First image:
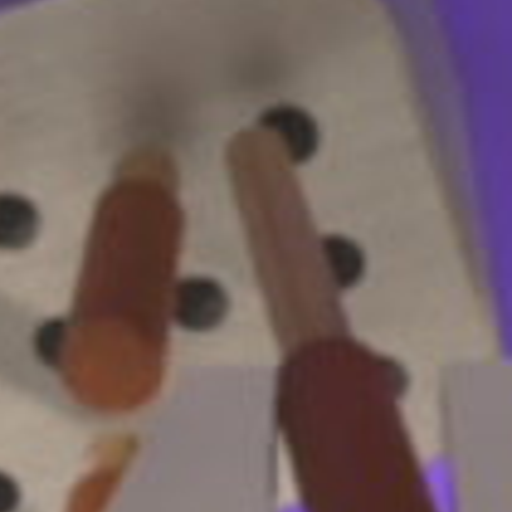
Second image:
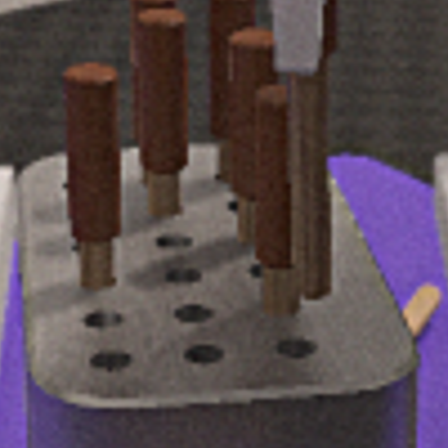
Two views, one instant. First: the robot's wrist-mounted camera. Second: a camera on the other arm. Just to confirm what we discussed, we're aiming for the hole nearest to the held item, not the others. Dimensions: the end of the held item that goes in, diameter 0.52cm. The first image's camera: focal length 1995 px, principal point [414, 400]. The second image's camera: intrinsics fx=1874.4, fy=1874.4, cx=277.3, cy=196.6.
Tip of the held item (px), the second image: [312, 289]
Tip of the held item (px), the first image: [256, 155]
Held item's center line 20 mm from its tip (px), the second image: [309, 159]
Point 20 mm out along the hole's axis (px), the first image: [281, 243]
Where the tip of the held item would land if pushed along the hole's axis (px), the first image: [259, 116]
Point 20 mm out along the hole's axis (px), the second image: [297, 211]
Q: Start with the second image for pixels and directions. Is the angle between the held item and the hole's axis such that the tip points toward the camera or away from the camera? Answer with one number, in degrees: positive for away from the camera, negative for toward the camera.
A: 9
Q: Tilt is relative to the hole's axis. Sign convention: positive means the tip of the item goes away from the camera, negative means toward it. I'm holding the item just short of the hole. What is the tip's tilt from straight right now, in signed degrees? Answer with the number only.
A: 9
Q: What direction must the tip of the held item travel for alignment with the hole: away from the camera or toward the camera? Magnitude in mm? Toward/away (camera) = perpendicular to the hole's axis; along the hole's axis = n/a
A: 1.9 mm toward
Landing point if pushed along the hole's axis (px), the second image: [311, 341]
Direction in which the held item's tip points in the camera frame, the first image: [-0.20, -0.51, 0.84]
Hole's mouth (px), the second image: [296, 348]
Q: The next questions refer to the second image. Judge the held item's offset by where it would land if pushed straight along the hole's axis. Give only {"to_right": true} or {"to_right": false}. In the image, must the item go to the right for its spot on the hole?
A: {"to_right": false}
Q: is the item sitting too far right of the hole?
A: yes
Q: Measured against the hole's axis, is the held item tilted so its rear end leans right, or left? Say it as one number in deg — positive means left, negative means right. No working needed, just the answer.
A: 2
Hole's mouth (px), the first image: [286, 136]
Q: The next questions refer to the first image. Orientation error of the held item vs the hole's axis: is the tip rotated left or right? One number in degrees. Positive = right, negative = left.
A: -9
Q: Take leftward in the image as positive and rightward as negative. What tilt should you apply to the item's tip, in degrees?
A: -9°
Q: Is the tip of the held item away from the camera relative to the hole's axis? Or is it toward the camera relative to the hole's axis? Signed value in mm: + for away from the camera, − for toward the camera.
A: -1.6
